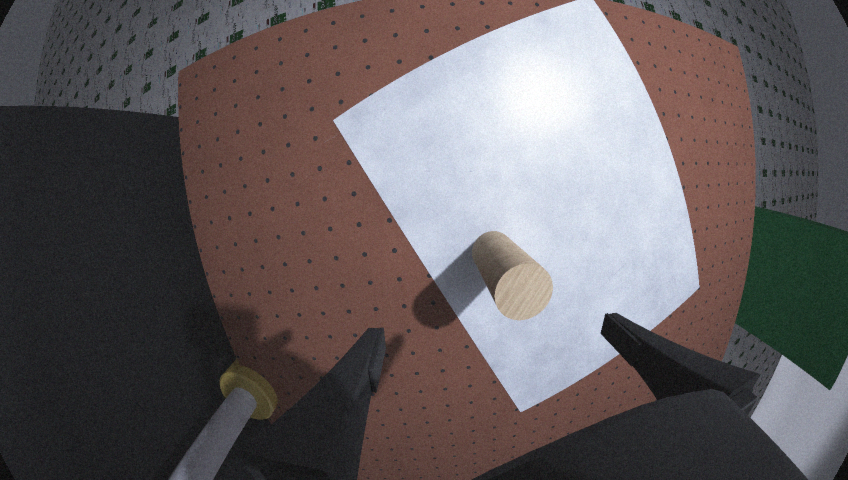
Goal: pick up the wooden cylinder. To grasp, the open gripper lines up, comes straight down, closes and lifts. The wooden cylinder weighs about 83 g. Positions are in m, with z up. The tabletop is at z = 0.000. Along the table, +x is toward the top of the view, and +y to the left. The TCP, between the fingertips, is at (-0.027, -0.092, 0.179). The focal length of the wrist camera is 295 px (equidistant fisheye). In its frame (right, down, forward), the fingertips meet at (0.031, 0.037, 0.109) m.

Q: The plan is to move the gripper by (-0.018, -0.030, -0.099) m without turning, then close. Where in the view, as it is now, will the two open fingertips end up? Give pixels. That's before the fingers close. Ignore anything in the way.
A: (446, 285) and (564, 279)

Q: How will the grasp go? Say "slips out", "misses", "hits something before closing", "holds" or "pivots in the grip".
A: holds

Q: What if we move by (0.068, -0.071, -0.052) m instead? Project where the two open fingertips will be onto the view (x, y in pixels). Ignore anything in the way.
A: (531, 162) and (658, 173)

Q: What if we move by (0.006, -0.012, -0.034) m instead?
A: (417, 290) and (590, 282)

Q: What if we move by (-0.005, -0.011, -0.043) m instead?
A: (416, 301) and (577, 293)

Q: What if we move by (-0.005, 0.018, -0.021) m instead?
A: (352, 321) and (546, 315)

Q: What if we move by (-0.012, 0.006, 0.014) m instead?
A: (366, 383) and (600, 365)

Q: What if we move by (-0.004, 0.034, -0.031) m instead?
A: (327, 308) and (511, 305)

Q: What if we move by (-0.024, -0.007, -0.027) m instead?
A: (408, 349) and (578, 337)

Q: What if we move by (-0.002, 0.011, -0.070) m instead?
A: (382, 278) and (529, 274)
